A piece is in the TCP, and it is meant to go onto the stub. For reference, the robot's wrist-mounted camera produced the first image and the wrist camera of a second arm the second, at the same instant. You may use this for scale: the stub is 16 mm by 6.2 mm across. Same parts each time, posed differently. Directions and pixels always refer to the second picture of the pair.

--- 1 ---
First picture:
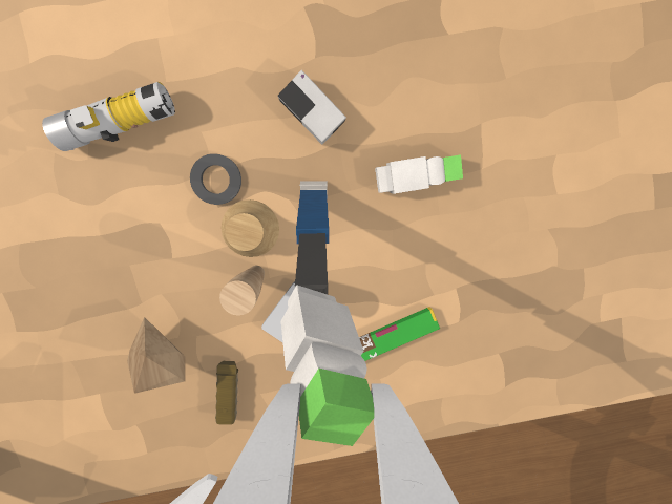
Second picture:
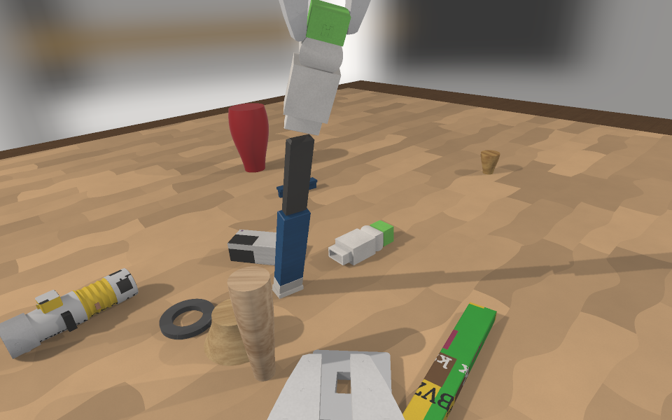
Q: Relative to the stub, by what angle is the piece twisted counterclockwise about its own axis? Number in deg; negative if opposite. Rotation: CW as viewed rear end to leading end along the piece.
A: -28
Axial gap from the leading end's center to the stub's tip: 0.63 cm

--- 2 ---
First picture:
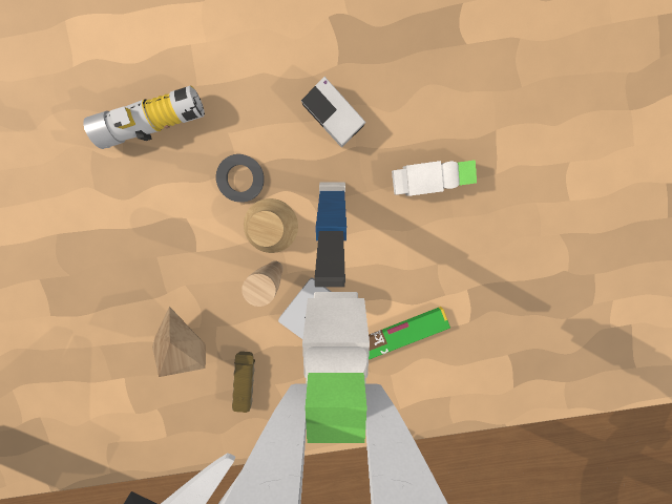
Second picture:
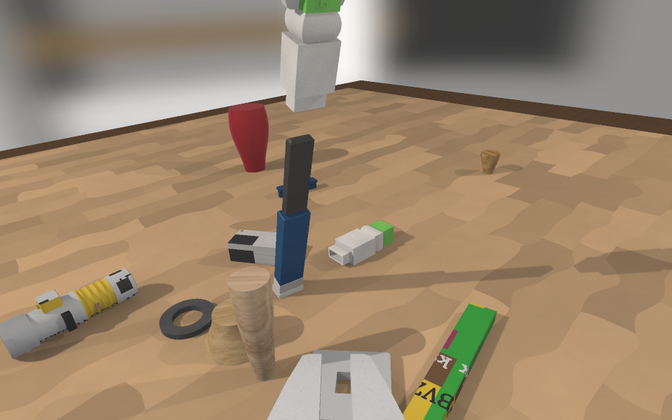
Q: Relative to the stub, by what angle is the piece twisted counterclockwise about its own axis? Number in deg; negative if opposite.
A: +1
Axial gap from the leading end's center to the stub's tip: 1.87 cm

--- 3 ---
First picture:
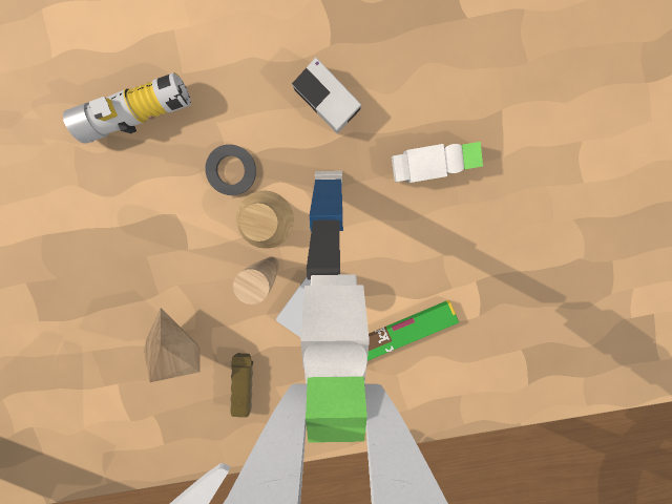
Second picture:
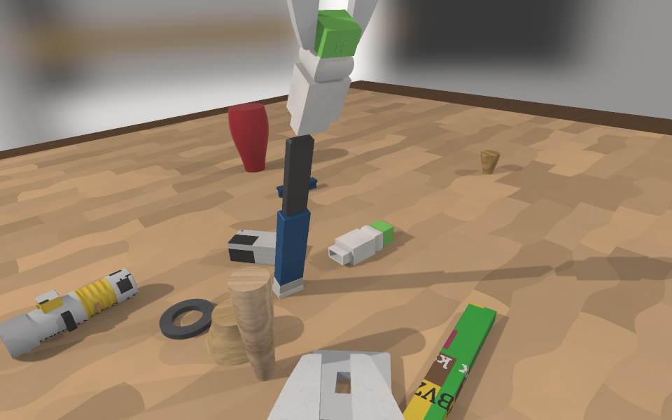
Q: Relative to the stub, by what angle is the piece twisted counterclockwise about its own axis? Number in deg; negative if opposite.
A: -1
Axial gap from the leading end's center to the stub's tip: 0.57 cm

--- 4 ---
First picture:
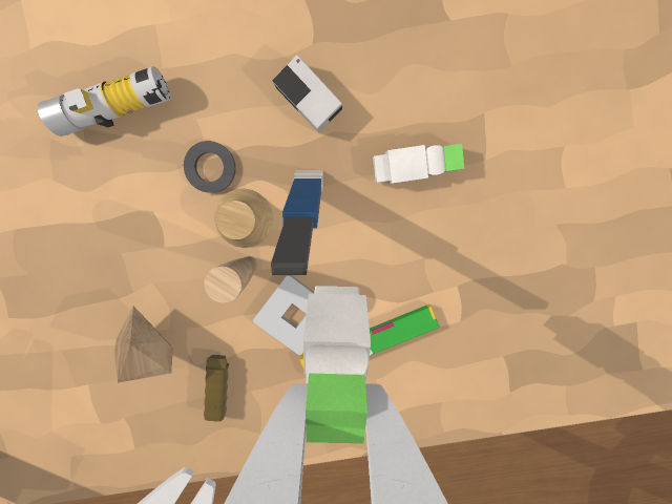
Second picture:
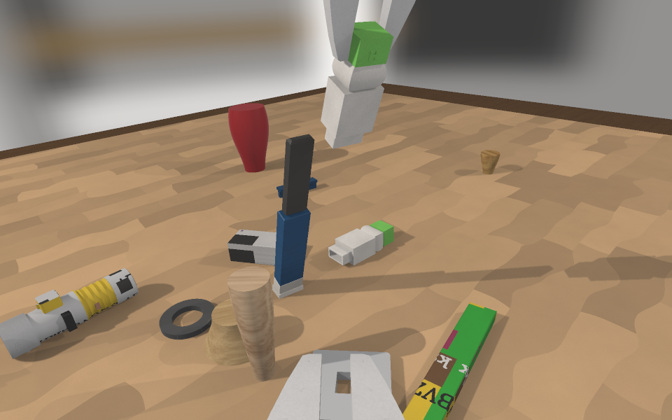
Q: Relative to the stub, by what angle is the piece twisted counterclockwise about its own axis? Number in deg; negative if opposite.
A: -2
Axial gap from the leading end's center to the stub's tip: 0.06 cm
